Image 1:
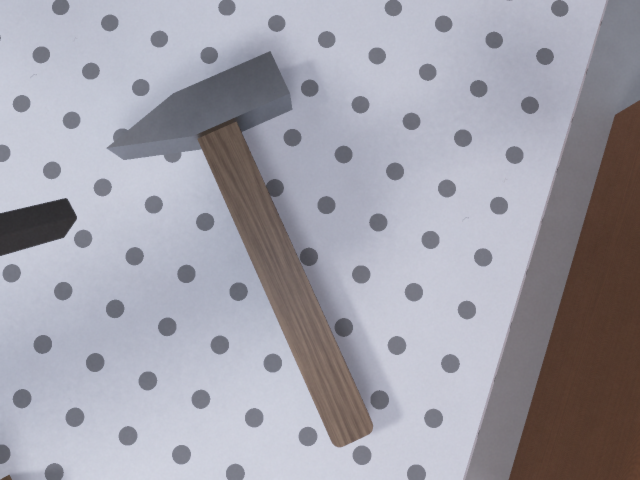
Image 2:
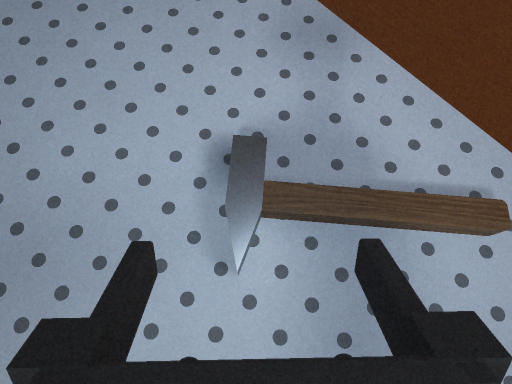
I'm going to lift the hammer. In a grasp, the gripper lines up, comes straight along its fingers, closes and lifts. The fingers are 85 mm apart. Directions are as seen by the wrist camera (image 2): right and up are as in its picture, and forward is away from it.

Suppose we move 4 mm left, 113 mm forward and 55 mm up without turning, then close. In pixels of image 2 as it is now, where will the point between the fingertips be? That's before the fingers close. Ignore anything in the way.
(251, 156)

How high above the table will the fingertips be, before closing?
35 mm

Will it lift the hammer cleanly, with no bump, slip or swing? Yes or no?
No
